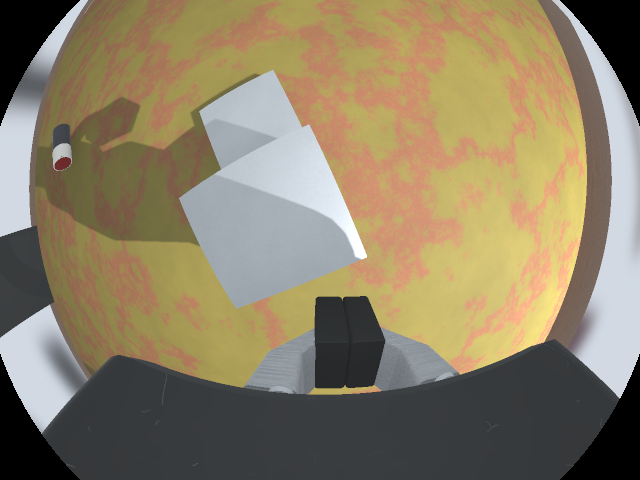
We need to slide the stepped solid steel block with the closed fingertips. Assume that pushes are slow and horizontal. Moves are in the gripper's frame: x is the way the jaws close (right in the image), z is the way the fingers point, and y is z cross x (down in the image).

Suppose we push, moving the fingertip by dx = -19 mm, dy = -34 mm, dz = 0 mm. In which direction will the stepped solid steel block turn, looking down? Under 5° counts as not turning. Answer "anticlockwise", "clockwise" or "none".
none

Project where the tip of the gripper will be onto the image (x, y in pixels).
[296, 246]

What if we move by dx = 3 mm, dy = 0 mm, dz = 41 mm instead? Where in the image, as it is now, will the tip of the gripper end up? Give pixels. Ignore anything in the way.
[339, 282]

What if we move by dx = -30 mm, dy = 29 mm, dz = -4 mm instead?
[277, 366]

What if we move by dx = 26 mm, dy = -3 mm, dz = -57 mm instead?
[453, 414]
